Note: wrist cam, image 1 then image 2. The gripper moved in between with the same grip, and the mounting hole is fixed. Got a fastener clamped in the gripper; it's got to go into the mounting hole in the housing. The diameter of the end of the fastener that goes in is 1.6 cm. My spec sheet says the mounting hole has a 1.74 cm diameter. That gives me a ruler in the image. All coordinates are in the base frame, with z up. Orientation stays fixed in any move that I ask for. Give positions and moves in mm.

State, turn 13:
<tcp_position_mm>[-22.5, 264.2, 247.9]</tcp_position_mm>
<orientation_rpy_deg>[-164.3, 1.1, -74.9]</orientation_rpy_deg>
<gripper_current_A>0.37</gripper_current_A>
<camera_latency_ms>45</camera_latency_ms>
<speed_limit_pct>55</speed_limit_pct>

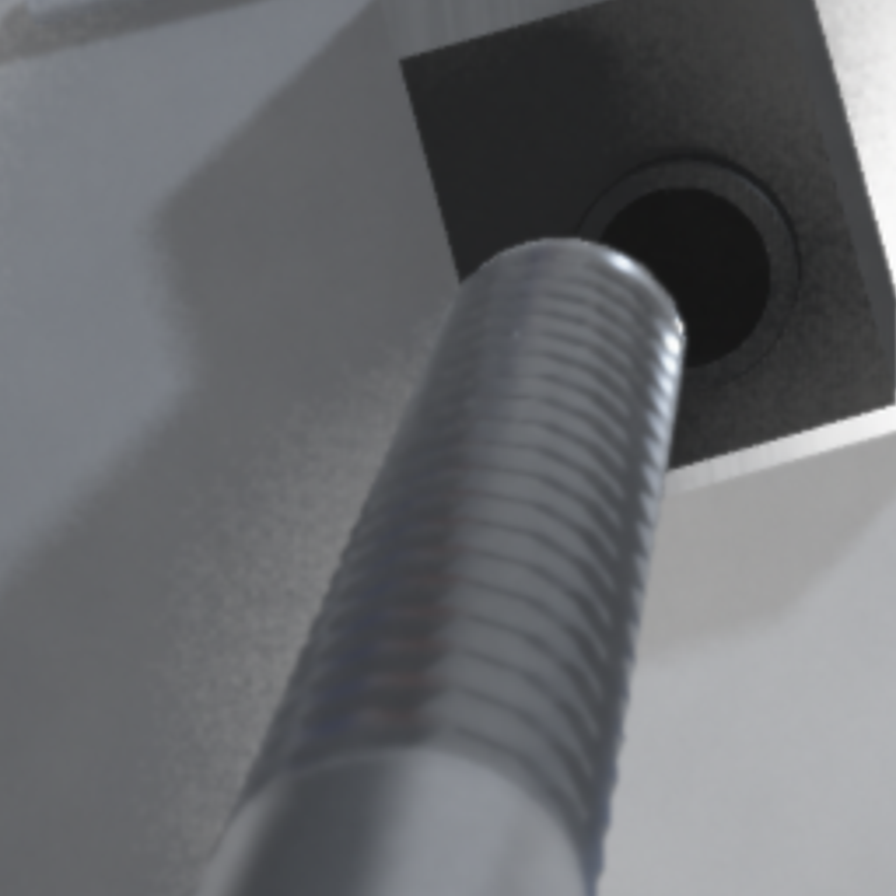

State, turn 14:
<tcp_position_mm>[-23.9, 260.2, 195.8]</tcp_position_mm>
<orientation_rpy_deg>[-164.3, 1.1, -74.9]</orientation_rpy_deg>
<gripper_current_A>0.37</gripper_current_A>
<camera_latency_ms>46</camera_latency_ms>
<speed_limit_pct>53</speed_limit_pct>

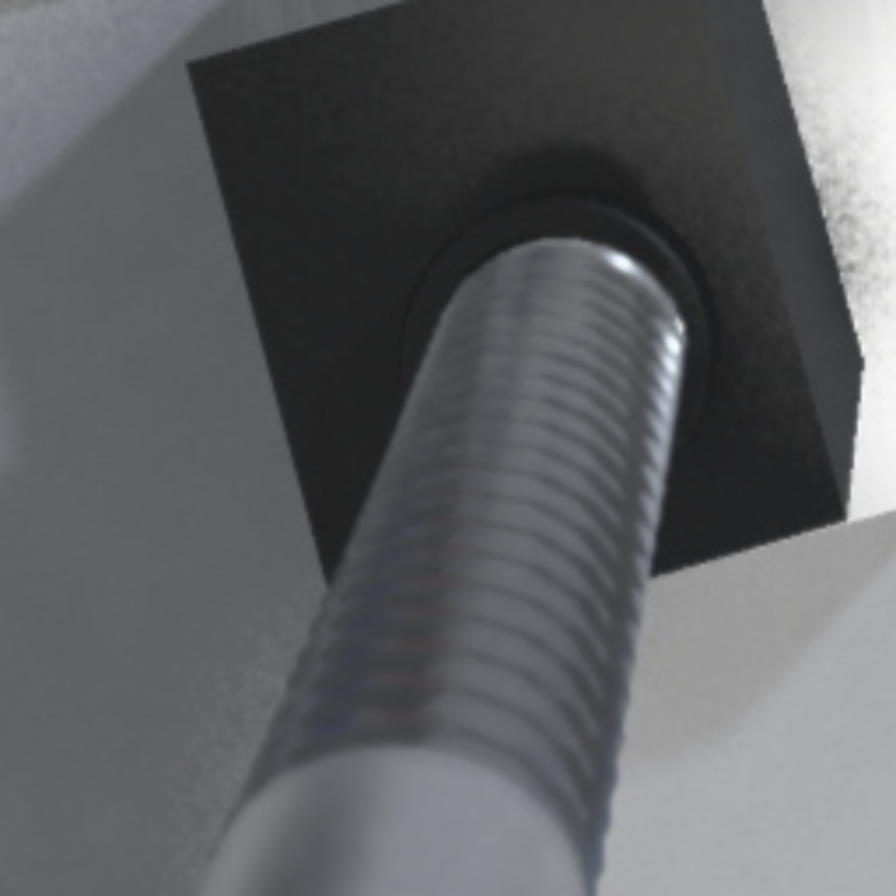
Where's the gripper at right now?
[-23.9, 260.2, 195.8]
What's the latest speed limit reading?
53%
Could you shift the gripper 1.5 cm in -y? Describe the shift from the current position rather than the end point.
[0.0, -15.0, 0.0]
